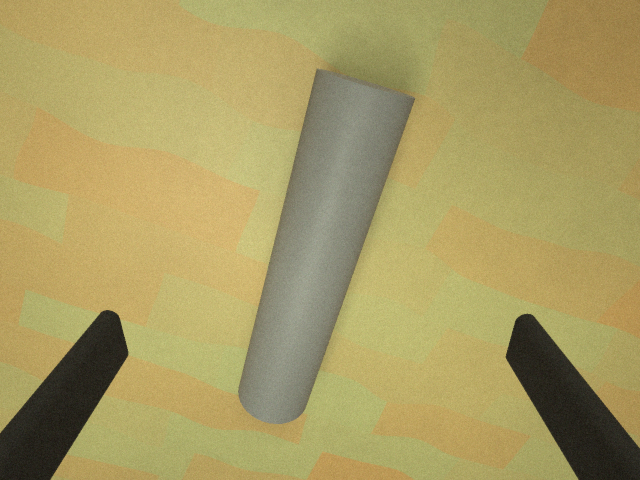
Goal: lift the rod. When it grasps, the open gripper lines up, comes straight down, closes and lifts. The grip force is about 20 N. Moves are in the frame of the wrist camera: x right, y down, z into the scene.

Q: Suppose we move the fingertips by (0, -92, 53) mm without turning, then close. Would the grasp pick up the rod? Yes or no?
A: No

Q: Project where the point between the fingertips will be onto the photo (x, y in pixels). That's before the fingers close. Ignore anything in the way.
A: (318, 55)

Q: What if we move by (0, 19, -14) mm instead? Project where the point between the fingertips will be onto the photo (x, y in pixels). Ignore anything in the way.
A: (317, 441)

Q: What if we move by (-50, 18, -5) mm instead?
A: (102, 415)

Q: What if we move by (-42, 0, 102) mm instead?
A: (235, 285)

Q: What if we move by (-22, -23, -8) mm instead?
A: (218, 241)

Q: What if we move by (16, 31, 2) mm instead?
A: (382, 457)

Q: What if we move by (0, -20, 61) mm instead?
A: (318, 246)

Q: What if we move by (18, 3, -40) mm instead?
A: (442, 420)
